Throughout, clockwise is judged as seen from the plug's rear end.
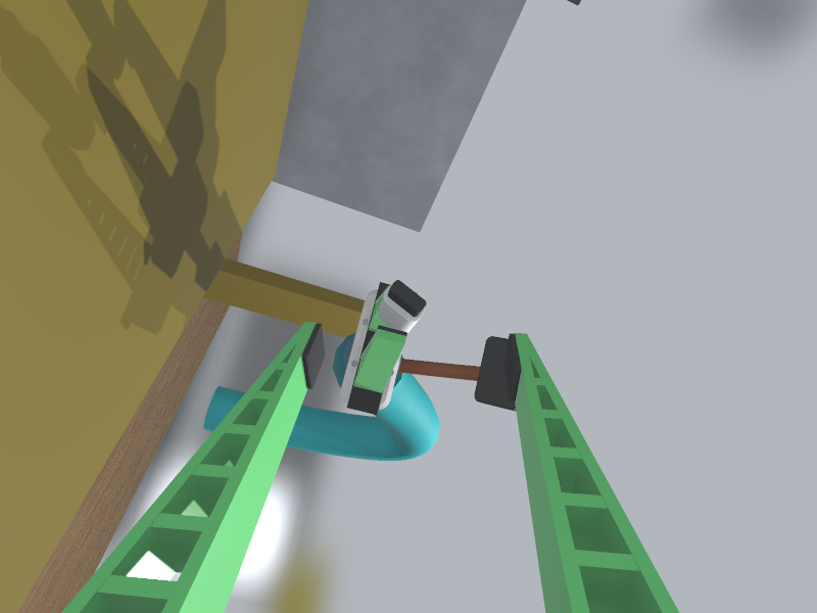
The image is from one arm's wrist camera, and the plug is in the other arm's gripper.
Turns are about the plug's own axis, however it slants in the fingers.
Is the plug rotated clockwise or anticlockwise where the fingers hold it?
Anticlockwise

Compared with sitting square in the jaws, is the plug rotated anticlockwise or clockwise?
Anticlockwise
